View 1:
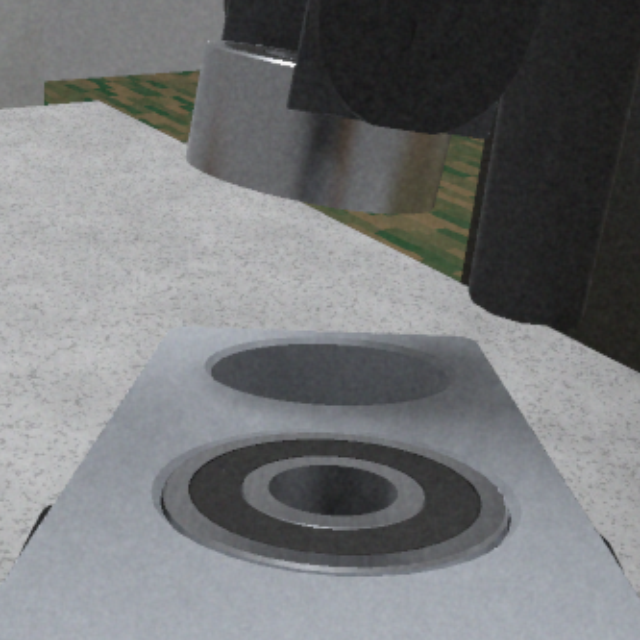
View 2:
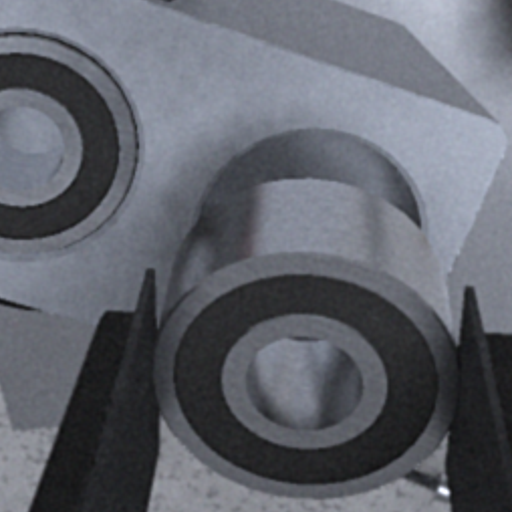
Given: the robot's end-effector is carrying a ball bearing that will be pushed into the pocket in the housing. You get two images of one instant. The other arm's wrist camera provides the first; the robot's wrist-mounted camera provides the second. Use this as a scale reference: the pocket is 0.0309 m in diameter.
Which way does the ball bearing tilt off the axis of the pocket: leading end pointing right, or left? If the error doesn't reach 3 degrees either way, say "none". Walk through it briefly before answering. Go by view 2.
Leading end at (306, 299)
10 mm back along its center line: (304, 358)
If it were straight, that would be at (318, 347)
The difference has a component of 17.0 px left
At about 9.85 px/mm, that's 17.0 / 9.85 = 1.7 mm
Its rear end leans asin(1.7 / 10) = 10° that way, so its leading end points right
Answer: Right

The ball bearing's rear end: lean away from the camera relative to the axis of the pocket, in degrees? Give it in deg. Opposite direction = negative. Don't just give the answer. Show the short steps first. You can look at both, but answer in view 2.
Leading end at (306, 299)
10 mm back along its center line: (304, 358)
If it were straight, that would be at (318, 347)
The difference has a component of 7.9 px away from the camera
At about 8.71 px/mm, that's 7.9 / 8.71 = 0.9 mm
Its rear end leans asin(0.9 / 10) = 5° that way, so its leading end points towards the camera
Answer: 5

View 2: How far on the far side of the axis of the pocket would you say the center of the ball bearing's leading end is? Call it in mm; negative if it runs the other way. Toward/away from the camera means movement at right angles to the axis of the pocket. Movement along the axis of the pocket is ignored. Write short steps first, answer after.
View 2: leading end at (306, 299), pocket at (309, 241)
View 1: leading end at (309, 179), pocket at (328, 367)
Let g be the gap along the axis, d the offset away from view 2's camera, and s the offset to the right in view 2
s ≈ -2.4 mm
In view 2 it looks 5.9 mm out along the axis: 0.44 g + 0.9 d + 0.02 s = 5.9
In view 1 it looks 22.5 mm out along the axis: 0.96 g + 0.16 d + 0.21 s = 22.5
Solving: g = 24.9 mm, d = -5.6 mm
Answer: -5.6
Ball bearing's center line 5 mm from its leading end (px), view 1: (317, 138)
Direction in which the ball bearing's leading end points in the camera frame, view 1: [-0.18, 0.95, 0.26]
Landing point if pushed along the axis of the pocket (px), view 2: (281, 209)
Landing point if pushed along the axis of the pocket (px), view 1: (304, 377)
